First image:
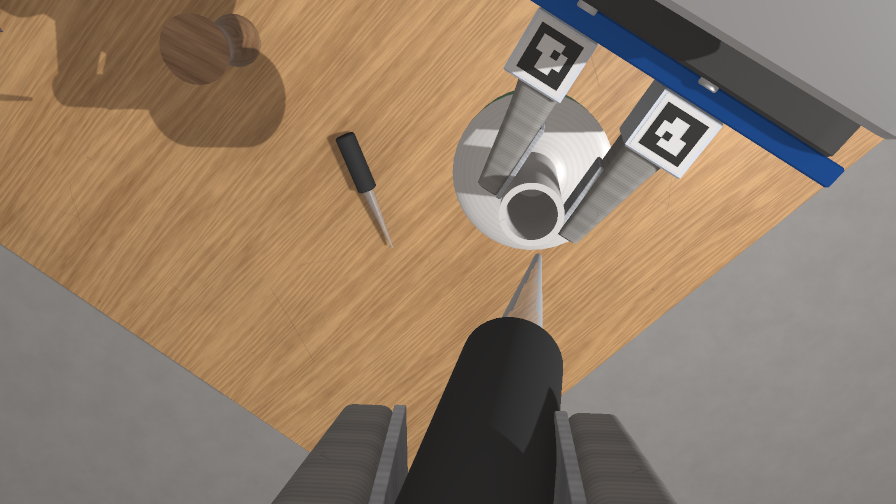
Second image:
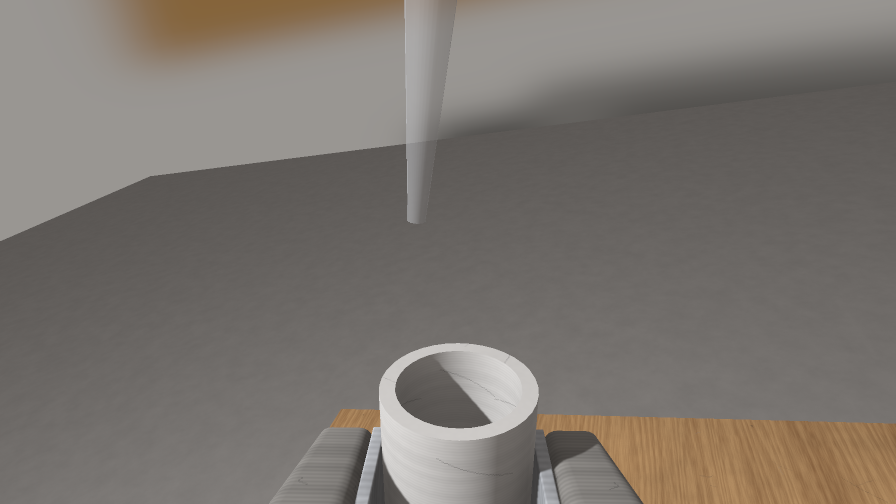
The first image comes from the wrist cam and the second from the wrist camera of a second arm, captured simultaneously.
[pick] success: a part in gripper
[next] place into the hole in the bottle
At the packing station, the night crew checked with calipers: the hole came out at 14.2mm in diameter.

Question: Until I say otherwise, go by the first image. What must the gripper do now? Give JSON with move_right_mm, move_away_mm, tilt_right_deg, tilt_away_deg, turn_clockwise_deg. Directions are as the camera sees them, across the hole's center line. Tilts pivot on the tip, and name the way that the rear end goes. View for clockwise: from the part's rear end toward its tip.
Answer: {"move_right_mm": -1.6, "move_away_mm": -5.9, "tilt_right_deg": 5, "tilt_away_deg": 1, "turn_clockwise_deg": 0}
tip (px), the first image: (538, 256)
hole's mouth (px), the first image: (531, 215)
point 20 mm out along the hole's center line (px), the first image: (531, 235)
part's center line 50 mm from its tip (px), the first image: (515, 347)
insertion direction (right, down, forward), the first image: [0.14, -0.31, 0.94]
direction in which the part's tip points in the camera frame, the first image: [0.22, -0.29, 0.93]
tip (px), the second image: (416, 220)
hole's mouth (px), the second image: (458, 385)
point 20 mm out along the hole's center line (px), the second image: (460, 217)
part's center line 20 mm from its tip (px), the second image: (429, 18)
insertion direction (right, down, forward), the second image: [0.00, 0.92, 0.39]
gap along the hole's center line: 0.018 m
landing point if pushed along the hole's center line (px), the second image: (419, 364)
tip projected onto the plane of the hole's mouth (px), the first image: (537, 236)
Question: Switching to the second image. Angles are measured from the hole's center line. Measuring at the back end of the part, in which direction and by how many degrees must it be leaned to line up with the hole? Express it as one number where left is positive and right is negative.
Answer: +5°
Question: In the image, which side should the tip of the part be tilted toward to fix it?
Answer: Right
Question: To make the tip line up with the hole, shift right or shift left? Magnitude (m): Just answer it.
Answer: right, 0.004 m
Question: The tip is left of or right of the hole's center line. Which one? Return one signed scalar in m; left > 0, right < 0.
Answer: 0.004
